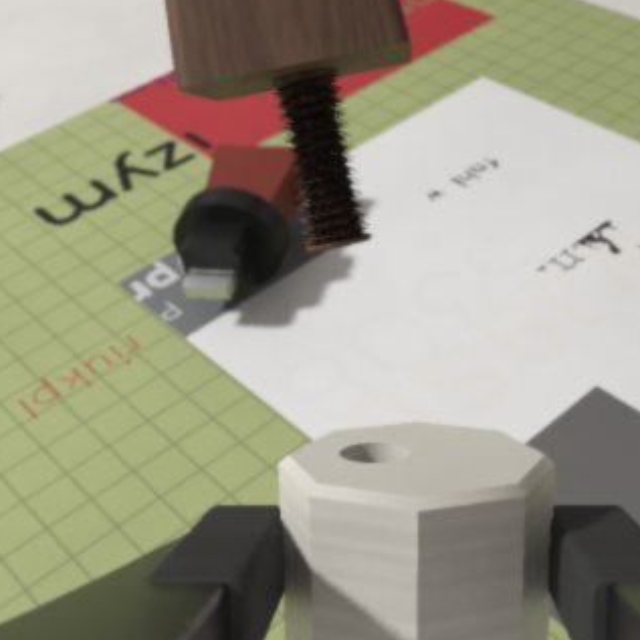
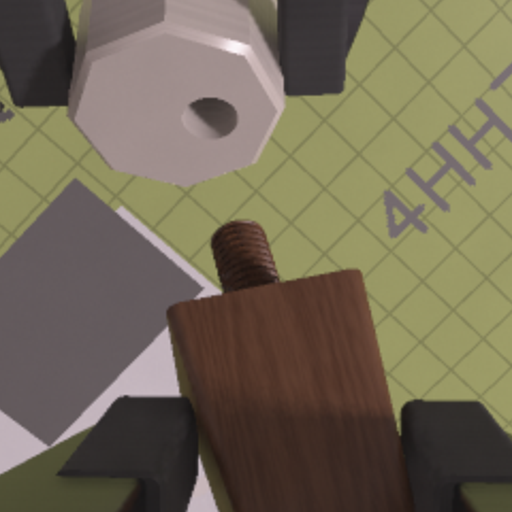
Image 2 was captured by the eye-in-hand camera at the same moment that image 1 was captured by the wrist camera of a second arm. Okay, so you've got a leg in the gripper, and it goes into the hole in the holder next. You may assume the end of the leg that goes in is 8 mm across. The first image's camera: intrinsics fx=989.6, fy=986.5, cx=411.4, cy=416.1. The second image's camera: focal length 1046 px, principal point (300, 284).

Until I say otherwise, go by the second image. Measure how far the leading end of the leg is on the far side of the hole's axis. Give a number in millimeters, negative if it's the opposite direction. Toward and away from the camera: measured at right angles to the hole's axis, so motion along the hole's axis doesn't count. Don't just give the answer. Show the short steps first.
The second image: tip at (237, 237), hole at (210, 118)
The first image: tip at (340, 245), hole at (374, 452)
Let g be the gap along the axis, d the offset away from the second image's camera, and s the offset to the right in the second image
s ≈ 3.7 mm
In the second image it looks 16.4 mm out along the axis: 0.67 g + 0.75 d - 0.01 s = 16.4
In the first image it looks 24.2 mm out along the axis: 0.96 g + 0.29 d + 0.03 s = 24.2
Solving: g = 25.3 mm, d = -0.7 mm
So: -0.7
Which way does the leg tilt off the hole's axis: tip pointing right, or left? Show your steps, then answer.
Tip at (237, 237)
30 mm back along its center line: (288, 414)
If it were straight, that would be at (241, 421)
The difference has a component of 46.5 px right
At about 8.21 px/mm, that's 46.5 / 8.21 = 5.7 mm
Its rear end leans asin(5.7 / 30) = 11° that way, so its tip points left
So: left
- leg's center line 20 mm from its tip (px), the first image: (302, 66)
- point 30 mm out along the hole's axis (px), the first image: (371, 203)
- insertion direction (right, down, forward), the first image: [0.00, 0.97, 0.25]
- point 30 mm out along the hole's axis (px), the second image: (210, 265)
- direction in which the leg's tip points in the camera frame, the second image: [-0.24, -0.75, 0.61]
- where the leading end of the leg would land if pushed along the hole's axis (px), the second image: (234, 116)
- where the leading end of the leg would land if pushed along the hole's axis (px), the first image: (343, 453)
